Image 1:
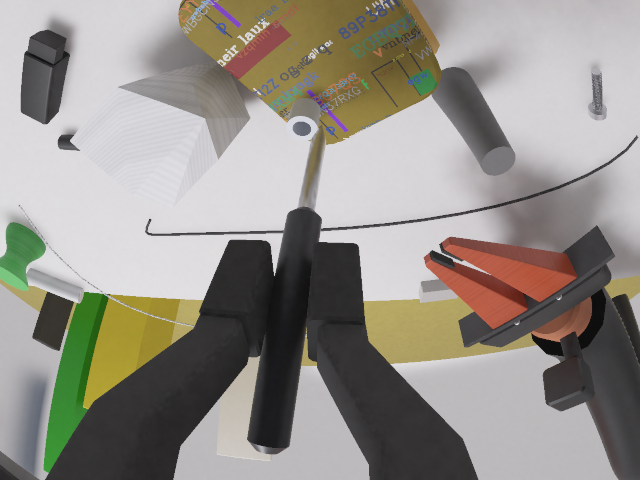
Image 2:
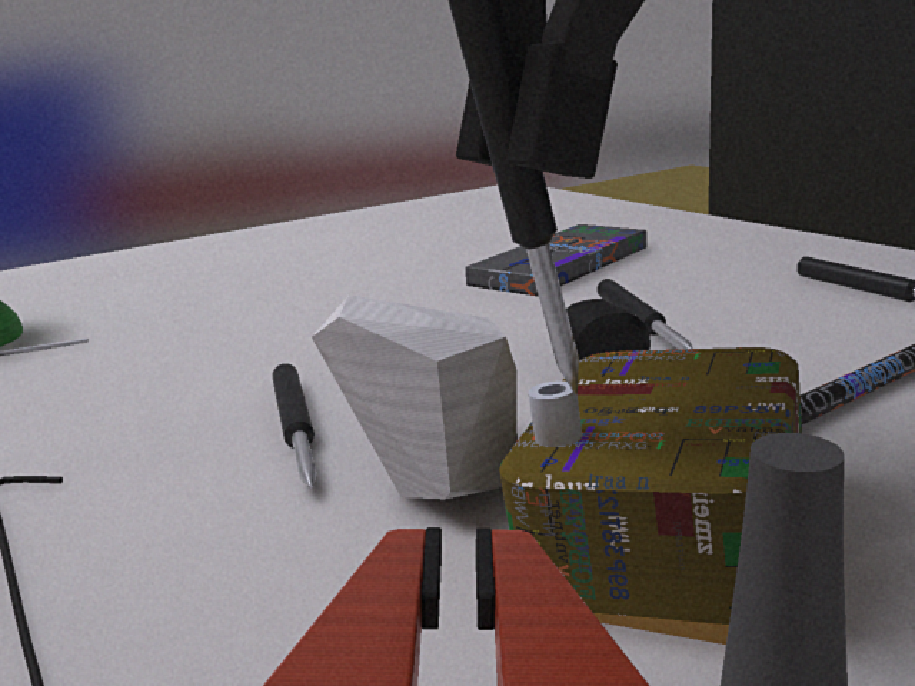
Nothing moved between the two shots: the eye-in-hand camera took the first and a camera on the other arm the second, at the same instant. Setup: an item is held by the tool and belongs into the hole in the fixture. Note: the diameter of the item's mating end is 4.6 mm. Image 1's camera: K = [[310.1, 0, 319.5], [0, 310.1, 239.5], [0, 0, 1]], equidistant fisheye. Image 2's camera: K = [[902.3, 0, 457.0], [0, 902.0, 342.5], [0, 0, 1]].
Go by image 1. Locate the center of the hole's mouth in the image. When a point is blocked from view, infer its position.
(301, 128)

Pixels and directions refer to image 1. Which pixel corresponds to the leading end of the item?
(321, 125)

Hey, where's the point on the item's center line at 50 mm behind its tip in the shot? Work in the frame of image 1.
(293, 279)

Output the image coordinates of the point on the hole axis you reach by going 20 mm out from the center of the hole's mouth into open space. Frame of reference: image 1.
(292, 172)

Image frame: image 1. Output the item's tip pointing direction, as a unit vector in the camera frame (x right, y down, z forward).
[0.13, -0.89, 0.44]

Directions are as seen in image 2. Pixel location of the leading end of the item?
(576, 393)

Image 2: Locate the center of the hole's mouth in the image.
(551, 389)

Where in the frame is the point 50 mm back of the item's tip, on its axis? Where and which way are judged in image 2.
(513, 154)

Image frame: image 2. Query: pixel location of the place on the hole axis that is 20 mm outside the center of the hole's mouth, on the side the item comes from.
(539, 298)

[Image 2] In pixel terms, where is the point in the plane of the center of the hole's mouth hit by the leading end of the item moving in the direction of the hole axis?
(576, 394)

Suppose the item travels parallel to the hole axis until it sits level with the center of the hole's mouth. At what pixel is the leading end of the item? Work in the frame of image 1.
(321, 125)

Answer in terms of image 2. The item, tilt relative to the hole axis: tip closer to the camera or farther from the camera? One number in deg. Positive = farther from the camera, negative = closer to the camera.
1

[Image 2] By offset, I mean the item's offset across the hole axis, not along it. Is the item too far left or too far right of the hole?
right

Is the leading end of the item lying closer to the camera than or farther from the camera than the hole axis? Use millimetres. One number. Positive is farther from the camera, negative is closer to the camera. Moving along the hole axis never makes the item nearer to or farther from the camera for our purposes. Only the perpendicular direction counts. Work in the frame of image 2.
-4.4

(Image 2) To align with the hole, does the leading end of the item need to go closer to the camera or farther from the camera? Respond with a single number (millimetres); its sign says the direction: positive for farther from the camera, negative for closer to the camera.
4.4
